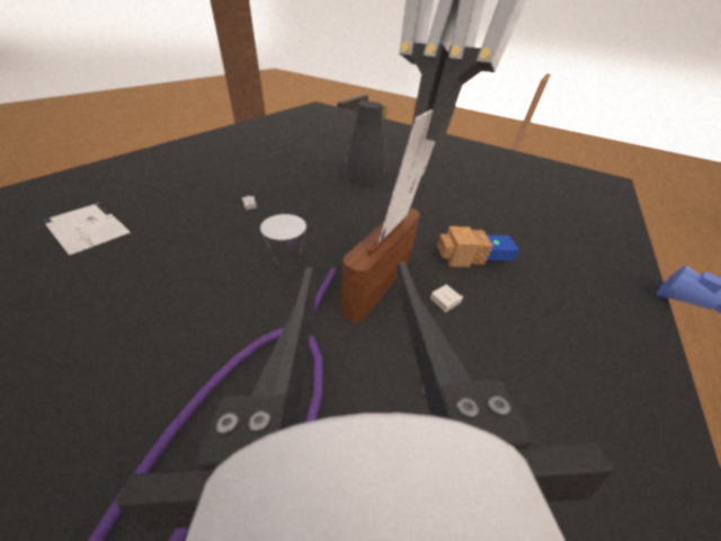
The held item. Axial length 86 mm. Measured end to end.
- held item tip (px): (395, 225)
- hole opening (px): (387, 232)
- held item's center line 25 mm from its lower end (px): (404, 198)
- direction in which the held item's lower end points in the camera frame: [-0.18, 0.68, 0.71]
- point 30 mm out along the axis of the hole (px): (393, 198)
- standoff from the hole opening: 7.8 mm
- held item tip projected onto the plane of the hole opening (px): (393, 233)
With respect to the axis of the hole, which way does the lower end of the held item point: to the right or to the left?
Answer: left
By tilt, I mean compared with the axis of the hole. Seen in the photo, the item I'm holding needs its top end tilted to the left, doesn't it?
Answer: Yes
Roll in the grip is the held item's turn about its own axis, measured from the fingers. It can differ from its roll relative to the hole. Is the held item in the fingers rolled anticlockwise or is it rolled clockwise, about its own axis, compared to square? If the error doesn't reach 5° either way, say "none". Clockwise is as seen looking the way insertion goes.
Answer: none
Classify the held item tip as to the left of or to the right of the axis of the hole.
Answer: right
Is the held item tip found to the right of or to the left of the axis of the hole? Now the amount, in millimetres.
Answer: right, 5.3 mm
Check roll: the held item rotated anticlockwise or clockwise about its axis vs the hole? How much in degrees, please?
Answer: anticlockwise, 1.4°
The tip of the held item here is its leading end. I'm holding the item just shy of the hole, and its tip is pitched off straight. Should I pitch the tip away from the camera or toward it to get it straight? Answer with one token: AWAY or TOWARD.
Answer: TOWARD
